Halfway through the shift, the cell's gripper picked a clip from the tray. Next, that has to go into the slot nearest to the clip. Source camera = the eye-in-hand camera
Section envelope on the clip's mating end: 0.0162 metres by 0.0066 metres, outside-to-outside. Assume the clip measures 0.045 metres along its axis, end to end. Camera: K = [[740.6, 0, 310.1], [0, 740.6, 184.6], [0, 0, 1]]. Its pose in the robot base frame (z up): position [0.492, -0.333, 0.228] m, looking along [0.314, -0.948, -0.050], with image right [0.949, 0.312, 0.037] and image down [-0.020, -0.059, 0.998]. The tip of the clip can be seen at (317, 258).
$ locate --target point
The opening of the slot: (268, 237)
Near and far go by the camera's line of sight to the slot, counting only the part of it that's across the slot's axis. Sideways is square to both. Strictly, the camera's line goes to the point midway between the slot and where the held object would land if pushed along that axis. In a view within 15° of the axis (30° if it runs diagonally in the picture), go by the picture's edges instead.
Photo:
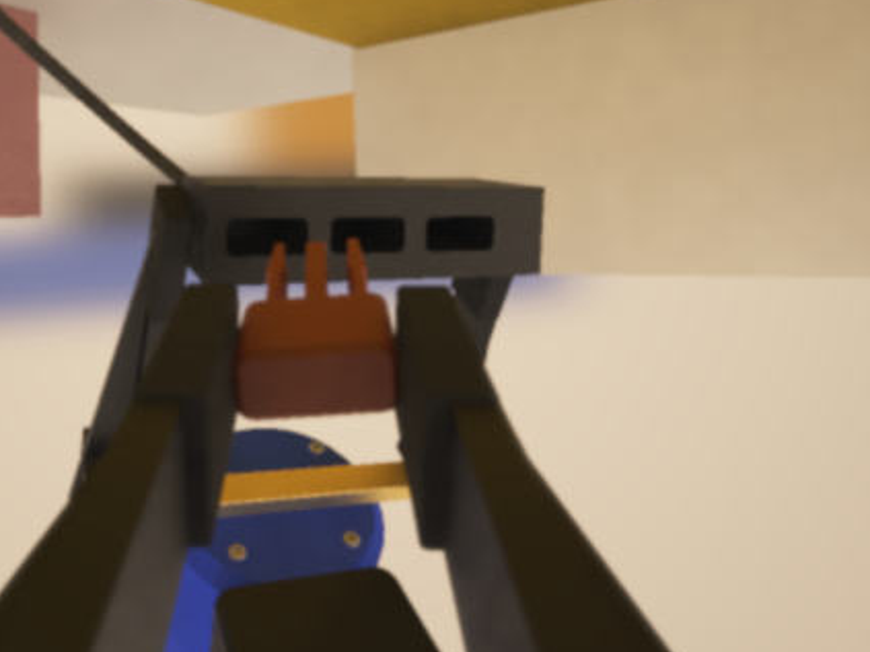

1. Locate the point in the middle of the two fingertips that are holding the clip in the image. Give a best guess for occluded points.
(316, 344)
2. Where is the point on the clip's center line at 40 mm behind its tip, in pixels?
(316, 365)
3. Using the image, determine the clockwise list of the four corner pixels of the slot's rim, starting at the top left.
(226, 218), (308, 217), (307, 255), (226, 257)
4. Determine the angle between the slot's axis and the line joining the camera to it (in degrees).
17°
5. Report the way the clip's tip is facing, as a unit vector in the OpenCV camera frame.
[0.01, -0.24, 0.97]
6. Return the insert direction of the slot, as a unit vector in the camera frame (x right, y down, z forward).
[-0.31, -0.08, 0.95]
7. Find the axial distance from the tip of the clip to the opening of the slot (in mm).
25.1 mm
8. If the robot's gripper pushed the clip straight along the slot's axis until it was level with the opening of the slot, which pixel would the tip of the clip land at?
(278, 238)
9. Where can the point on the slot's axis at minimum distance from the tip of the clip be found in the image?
(305, 257)
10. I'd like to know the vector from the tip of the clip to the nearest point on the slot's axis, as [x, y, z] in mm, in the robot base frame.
[-2.3, 0.0, -0.3]
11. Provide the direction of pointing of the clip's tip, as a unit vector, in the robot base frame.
[0.32, -0.90, -0.29]
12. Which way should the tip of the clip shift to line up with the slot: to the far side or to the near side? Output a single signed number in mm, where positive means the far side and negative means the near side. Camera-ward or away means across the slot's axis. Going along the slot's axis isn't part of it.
-2.2
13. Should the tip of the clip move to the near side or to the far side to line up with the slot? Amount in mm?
Near side, 2.2 mm
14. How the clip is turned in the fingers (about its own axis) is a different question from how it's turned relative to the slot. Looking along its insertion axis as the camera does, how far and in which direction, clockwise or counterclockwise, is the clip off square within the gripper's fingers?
It's 5° counterclockwise off square in the fingers.
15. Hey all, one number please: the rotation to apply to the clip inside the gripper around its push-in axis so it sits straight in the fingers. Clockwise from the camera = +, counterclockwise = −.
5°
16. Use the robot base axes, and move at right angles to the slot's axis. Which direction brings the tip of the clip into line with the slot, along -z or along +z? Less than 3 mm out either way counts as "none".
none
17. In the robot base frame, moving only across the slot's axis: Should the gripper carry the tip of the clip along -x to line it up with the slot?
Yes
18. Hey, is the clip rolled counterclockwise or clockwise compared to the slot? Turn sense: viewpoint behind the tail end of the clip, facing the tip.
Counterclockwise
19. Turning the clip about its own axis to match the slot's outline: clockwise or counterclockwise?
Clockwise
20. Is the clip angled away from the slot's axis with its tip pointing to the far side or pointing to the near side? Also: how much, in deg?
Far side, 12°
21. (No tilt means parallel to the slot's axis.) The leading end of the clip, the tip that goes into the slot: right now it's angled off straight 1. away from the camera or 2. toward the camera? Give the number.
1
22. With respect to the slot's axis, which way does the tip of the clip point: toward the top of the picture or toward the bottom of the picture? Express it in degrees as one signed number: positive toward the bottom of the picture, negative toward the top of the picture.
-17
